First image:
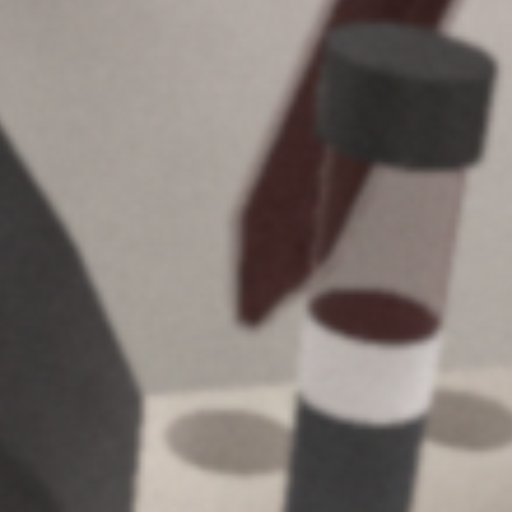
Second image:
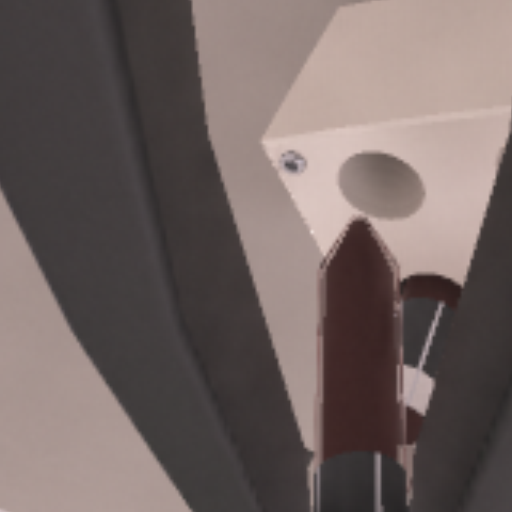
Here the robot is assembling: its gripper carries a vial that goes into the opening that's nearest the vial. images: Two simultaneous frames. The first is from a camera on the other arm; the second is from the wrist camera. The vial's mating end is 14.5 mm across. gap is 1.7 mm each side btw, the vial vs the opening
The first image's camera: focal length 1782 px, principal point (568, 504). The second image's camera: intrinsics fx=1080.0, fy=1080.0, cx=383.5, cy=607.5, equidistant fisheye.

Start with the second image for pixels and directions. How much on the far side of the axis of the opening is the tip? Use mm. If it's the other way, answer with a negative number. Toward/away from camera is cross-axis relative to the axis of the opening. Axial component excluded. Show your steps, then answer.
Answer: The second image: tip at (359, 221), opening at (380, 186)
The first image: tip at (245, 325), opening at (234, 441)
Let g be the gap along the axis, d the offset away from the second image's camera, and s the offset to the right in the second image
s ≈ -1.1 mm
In the second image it looks 7.7 mm out along the axis: 0.69 g + 0.72 d = 7.7
In the first image it looks 14.8 mm out along the axis: 0.88 g - 0.46 d - 0.12 s = 14.8
Solving: g = 14.8 mm, d = -3.5 mm
Final answer: -3.5
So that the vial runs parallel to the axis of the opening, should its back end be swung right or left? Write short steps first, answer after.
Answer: Tip at (359, 221)
50 mm back along its center line: (360, 444)
If it were straight, that would be at (271, 430)
The difference has a component of 87.4 px right
At about 6.24 px/mm, that's 87.4 / 6.24 = 14.0 mm
Its back end leans asin(14.0 / 50) = 16° that way, so its tip points left
Final answer: left
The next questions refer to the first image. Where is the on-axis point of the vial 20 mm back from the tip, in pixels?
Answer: (306, 190)
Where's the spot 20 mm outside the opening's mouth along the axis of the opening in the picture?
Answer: (249, 300)
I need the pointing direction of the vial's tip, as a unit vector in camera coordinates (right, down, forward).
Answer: [-0.46, 0.78, 0.42]
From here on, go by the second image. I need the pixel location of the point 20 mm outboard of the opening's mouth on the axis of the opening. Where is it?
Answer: (351, 254)
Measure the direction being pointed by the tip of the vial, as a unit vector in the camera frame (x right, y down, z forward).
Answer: [-0.02, -0.91, 0.42]
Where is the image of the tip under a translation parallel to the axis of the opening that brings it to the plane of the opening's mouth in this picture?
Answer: (380, 172)
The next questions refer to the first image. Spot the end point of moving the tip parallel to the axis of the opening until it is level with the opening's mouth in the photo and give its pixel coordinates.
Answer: (234, 427)
